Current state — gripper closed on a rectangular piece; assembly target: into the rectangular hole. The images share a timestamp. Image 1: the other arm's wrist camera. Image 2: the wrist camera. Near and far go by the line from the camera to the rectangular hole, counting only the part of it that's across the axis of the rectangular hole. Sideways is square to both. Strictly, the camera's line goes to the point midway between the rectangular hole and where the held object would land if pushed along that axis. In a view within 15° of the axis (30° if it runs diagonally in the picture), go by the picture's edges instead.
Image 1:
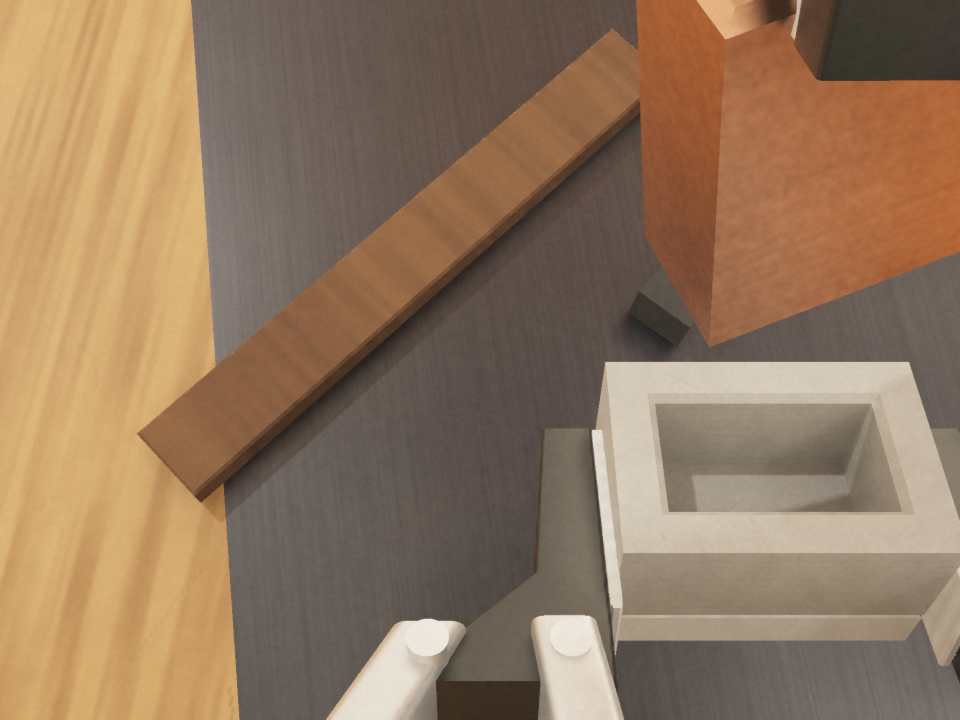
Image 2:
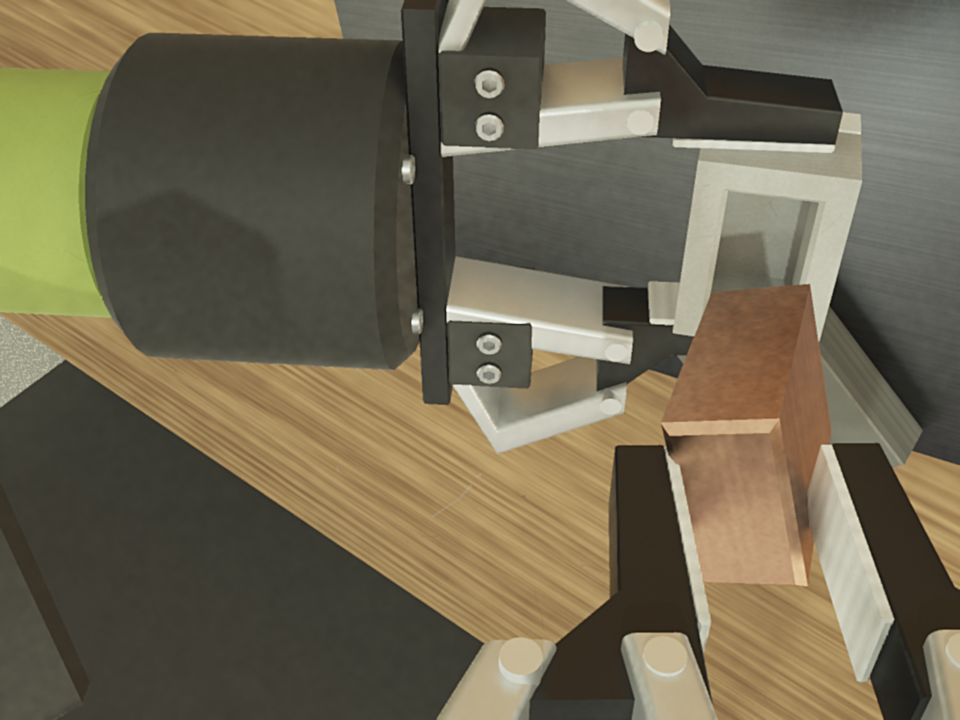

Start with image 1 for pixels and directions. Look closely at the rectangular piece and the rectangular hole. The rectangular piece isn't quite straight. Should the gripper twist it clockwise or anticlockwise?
clockwise
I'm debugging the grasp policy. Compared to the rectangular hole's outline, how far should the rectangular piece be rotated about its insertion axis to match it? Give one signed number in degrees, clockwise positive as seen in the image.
19°
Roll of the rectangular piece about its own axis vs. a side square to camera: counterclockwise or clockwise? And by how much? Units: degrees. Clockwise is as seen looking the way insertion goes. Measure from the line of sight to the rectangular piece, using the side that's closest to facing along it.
Counterclockwise, 35°
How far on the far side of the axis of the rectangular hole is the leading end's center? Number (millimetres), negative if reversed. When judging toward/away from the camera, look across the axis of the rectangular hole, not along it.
1.2
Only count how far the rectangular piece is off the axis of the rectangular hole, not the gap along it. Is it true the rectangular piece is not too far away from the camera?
No
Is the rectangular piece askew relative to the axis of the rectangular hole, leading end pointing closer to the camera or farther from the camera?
Farther
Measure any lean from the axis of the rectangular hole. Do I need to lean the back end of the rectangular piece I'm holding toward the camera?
No.
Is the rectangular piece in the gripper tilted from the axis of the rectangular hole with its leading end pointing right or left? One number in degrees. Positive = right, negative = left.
5
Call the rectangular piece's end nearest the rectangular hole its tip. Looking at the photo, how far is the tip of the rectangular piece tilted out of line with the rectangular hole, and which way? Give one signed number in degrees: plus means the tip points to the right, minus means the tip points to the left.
5°
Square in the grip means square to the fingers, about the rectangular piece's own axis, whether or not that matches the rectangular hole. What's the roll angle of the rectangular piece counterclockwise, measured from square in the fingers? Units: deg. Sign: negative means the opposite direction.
16
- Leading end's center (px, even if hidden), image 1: x=798, y=249
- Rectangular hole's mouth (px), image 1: x=775, y=451
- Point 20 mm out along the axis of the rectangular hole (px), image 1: x=817, y=344
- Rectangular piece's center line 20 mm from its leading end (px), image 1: x=822, y=100
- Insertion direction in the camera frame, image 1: [0.00, 0.62, 0.78]
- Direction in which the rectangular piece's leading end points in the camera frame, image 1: [0.15, 0.53, 0.83]
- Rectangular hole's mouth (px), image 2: x=759, y=262
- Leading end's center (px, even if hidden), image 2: x=773, y=358
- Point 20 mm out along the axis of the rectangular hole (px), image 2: x=753, y=331
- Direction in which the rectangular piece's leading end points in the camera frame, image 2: [0.35, -0.50, 0.79]
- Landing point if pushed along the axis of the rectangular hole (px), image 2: x=781, y=247
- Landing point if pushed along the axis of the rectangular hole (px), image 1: x=739, y=429
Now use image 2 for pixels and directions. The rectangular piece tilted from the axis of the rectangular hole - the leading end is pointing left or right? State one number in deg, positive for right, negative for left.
5
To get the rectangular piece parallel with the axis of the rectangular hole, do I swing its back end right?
Yes
